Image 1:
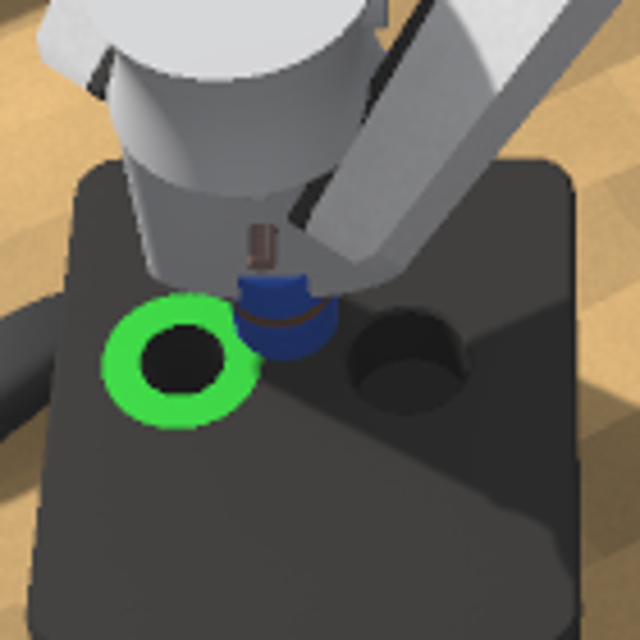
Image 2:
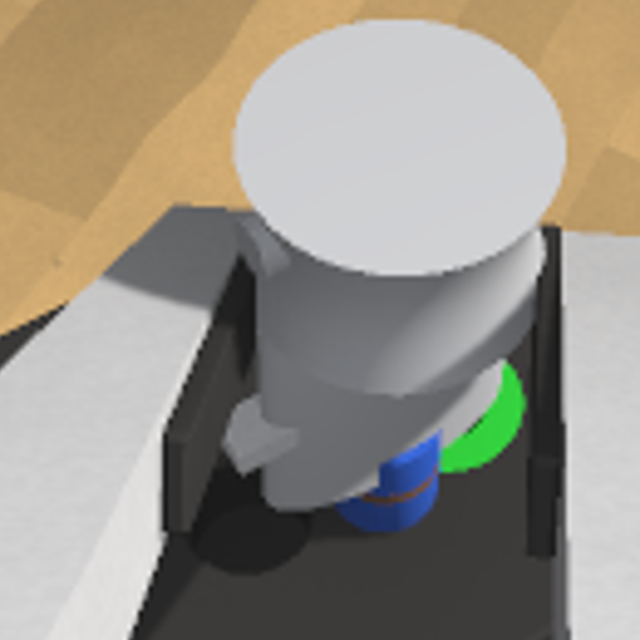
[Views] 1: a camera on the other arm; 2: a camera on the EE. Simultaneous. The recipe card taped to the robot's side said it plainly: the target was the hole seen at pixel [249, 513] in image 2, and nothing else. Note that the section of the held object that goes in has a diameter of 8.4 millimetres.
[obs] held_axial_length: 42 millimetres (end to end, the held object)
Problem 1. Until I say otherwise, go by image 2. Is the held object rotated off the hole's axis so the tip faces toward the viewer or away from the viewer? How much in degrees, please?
0 deg

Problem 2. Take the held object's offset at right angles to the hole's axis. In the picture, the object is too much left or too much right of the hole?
Too much right

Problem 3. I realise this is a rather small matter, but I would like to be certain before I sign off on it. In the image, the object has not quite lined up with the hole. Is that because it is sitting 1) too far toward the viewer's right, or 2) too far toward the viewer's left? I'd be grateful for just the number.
1

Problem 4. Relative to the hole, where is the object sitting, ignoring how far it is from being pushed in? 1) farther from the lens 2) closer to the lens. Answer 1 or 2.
1

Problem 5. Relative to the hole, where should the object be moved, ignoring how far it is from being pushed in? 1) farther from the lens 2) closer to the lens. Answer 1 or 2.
2
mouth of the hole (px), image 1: (407, 359)
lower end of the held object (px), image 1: (286, 318)
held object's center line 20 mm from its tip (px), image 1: (261, 163)
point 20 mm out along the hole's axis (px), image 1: (397, 210)
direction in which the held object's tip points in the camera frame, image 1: [0.03, 0.62, 0.79]
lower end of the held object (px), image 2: (383, 484)
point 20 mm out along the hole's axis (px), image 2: (232, 367)
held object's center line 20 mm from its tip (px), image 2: (391, 340)
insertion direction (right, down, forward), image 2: [-0.06, 0.70, 0.71]
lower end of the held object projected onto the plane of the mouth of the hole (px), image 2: (383, 486)
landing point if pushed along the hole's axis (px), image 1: (287, 320)
